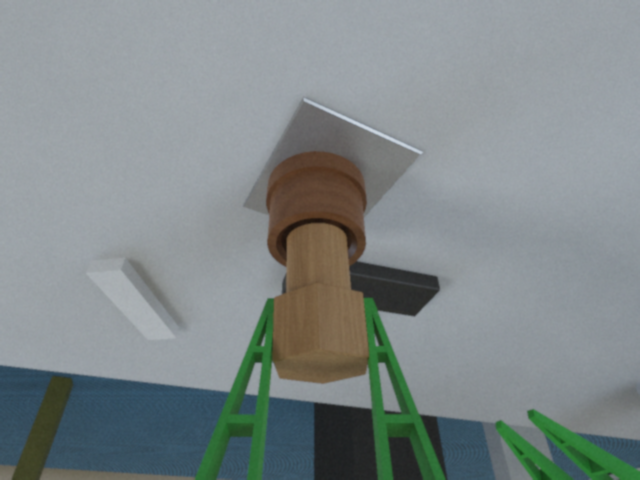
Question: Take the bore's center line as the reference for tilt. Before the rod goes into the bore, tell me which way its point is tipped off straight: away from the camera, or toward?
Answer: Toward
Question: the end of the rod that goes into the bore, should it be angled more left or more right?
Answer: right
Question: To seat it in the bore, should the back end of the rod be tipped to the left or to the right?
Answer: left
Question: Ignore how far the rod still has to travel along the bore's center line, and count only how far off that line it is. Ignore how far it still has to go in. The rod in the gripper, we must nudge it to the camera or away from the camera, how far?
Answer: Away from the camera, 4.3 mm.
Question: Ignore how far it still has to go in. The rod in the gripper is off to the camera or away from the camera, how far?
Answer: To the camera, 4.3 mm.
